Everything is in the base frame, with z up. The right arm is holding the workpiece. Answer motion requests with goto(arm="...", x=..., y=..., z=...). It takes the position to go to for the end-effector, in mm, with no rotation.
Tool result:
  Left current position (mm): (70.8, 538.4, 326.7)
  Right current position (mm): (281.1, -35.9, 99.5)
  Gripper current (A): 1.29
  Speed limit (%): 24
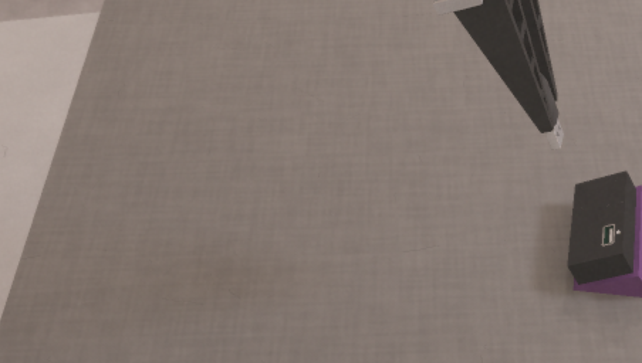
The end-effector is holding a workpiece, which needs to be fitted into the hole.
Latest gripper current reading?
1.29 A
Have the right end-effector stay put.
goto(arm="right", x=281.1, y=-35.9, z=99.5)
